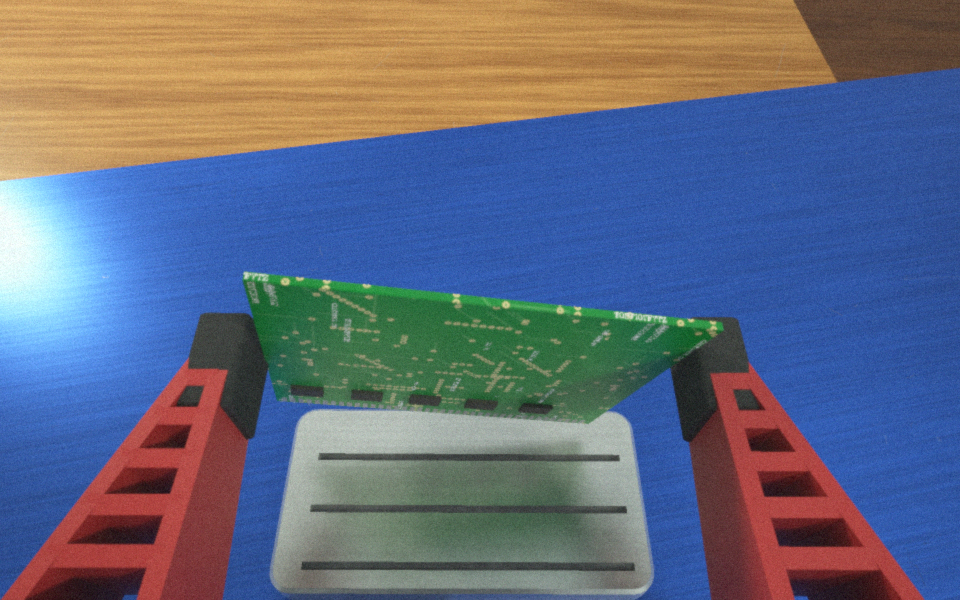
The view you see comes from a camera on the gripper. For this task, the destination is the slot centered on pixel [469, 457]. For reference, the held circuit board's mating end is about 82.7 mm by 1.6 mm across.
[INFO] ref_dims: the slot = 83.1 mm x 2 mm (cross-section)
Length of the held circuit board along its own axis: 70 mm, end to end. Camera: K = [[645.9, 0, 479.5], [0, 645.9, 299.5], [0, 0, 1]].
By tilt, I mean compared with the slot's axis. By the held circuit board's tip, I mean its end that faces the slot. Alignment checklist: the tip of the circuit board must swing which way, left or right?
right
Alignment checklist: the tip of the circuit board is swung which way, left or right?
left
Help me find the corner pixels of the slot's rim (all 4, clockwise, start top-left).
[324, 453], [613, 454], [614, 461], [323, 460]
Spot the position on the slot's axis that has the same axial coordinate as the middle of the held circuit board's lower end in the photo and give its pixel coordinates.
[469, 435]
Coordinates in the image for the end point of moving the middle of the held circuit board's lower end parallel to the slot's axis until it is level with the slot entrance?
[441, 433]
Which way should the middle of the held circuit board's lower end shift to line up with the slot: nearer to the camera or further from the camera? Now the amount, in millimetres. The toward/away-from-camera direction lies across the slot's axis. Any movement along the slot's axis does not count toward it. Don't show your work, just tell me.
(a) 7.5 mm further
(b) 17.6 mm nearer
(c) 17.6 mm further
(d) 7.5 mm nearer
d
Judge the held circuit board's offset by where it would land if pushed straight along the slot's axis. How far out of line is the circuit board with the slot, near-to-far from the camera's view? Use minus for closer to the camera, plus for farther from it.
+7.5 mm
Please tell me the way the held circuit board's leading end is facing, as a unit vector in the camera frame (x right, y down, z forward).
[-0.20, 0.41, 0.89]
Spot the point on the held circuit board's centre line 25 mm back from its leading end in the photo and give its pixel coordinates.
[455, 381]
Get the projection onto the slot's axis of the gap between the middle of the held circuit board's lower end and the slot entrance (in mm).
14.4
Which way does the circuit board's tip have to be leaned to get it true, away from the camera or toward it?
Toward
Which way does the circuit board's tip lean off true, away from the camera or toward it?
Away
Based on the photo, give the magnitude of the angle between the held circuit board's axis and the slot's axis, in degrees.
16
